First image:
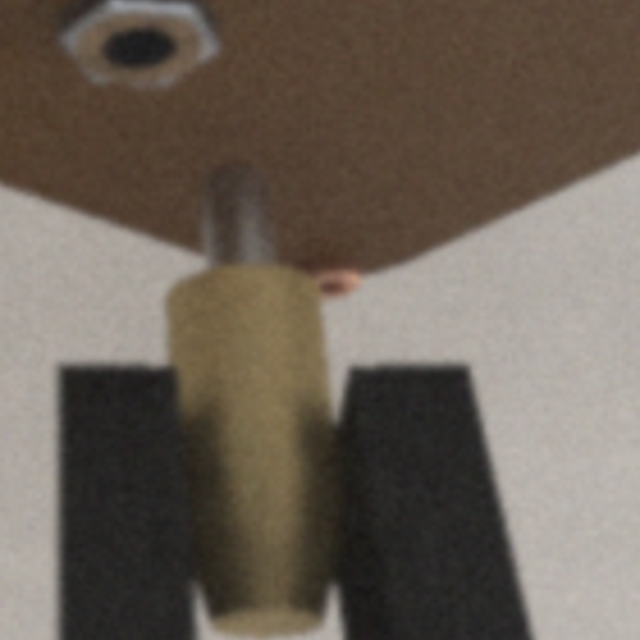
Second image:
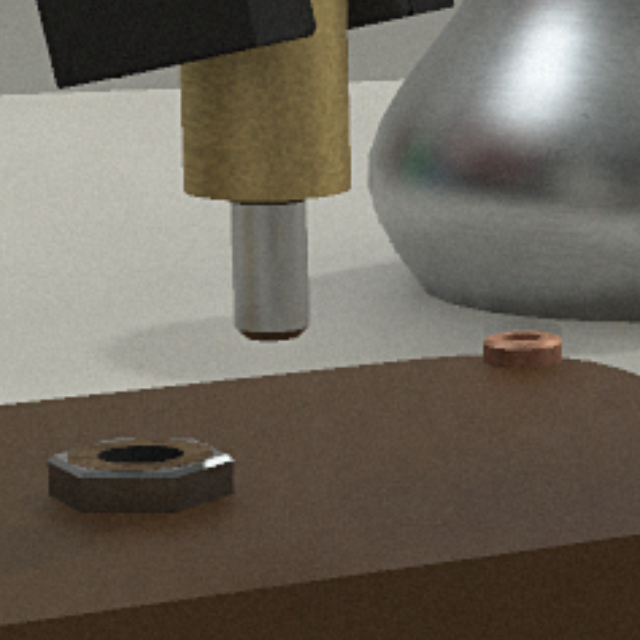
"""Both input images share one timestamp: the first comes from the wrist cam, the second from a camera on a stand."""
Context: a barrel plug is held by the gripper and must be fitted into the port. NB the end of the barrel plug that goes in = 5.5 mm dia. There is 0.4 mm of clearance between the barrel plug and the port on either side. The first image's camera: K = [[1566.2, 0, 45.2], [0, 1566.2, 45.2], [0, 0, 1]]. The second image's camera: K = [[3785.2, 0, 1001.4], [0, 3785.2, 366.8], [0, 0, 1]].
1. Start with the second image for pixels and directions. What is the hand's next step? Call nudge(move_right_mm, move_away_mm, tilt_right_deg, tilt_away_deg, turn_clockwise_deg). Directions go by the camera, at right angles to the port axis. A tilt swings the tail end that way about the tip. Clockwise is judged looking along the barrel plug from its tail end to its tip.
nudge(-9.8, -3.1, 0, 0, 0)
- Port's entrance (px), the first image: (139, 48)
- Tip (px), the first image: (233, 174)
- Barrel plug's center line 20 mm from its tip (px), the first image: (251, 408)
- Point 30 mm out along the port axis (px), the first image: (153, 402)
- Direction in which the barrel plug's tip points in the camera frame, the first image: [0.00, -0.83, 0.56]
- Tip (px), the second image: (272, 336)
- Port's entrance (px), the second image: (140, 455)
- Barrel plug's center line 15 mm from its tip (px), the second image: (266, 134)
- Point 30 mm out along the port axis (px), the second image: (125, 44)
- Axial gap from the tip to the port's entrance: 8 mm
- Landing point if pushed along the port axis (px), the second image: (275, 441)
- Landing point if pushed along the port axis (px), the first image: (227, 92)
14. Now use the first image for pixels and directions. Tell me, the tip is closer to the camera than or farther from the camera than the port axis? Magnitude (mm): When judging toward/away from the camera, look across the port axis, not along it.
7 mm farther
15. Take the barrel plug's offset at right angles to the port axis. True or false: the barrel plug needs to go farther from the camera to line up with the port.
False
